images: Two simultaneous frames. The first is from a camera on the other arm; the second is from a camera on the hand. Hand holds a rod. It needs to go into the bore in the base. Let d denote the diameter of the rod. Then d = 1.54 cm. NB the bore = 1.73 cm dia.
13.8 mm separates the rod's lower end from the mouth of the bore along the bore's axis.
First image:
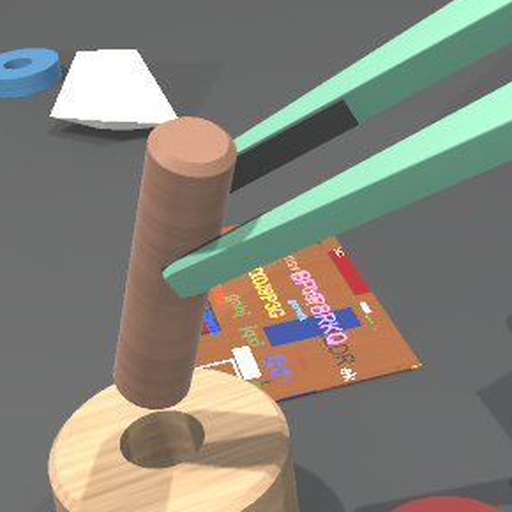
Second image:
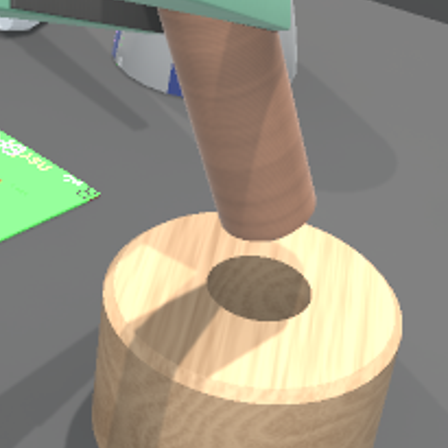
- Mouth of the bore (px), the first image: (162, 438)
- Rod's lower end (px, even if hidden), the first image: (151, 382)
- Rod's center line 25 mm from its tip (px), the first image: (166, 293)
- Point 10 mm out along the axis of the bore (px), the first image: (154, 396)
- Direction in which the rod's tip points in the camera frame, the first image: [-0.12, 0.84, 0.52]
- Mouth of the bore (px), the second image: (259, 287)
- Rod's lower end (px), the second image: (269, 215)
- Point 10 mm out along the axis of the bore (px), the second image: (268, 236)
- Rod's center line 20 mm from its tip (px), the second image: (243, 113)
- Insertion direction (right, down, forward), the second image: [-0.15, 0.87, 0.46]
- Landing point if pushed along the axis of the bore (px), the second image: (257, 285)
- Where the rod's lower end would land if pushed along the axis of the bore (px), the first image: (161, 440)
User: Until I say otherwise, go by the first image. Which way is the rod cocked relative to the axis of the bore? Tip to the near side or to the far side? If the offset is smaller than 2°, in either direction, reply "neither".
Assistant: Far side
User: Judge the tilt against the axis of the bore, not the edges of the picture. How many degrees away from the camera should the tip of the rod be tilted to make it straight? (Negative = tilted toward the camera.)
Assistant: -17°
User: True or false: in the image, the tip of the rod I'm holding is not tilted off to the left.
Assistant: False
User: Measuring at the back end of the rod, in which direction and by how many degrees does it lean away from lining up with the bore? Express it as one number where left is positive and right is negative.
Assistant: -13°
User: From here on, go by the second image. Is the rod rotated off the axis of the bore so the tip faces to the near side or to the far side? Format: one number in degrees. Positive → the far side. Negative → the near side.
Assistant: 10
